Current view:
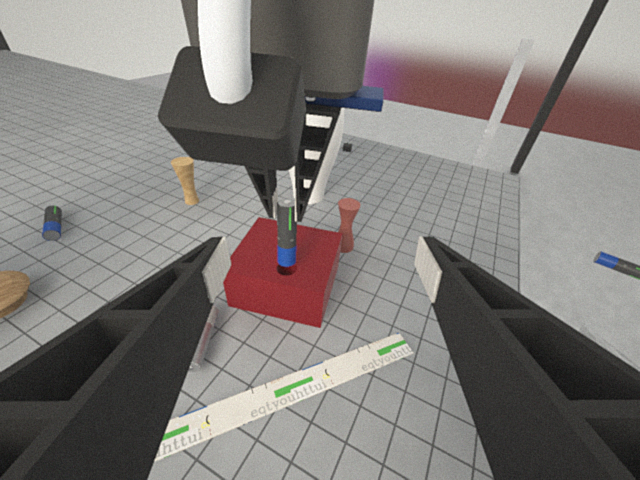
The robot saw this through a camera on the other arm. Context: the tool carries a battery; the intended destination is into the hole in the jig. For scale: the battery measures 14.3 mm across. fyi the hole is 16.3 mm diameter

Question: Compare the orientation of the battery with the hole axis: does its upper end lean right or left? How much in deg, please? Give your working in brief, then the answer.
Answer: Bottom at (286, 261)
50 mm back along its center line: (287, 202)
If it were straight, that would be at (285, 208)
The difference has a component of 1.6 px right
At about 1.46 px/mm, that's 1.6 / 1.46 = 1.1 mm
Its upper end leans asin(1.1 / 50) = 1° that way, so its bottom points left
Answer: 1° right
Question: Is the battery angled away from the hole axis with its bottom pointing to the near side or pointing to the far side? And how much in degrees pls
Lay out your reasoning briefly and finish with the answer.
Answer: If it were straight, the battery would be seen about 47° from end-on
It's seen about 55° from end-on
Its upper end leans 55 - 47 = 8° to the far side, so its bottom points to the near side
Answer: 8° to the near side
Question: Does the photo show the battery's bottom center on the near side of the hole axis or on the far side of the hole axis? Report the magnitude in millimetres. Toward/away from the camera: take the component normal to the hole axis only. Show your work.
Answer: Bottom at (286, 261), hole at (286, 268)
Gap along the axis ≈ 6.8 mm
Pushed straight in, it lands at (286, 267)
Its miss has a component of 0.6 px to the far side
Scale that way ≈ 0.88 px/mm
Offset = 0.6 / 0.88 = 0.7 mm
Answer: 0.7 mm to the far side
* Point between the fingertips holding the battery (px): (286, 215)
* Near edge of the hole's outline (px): (286, 275)
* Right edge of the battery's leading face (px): (295, 261)
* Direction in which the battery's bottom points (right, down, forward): [-0.07, 0.85, 0.52]
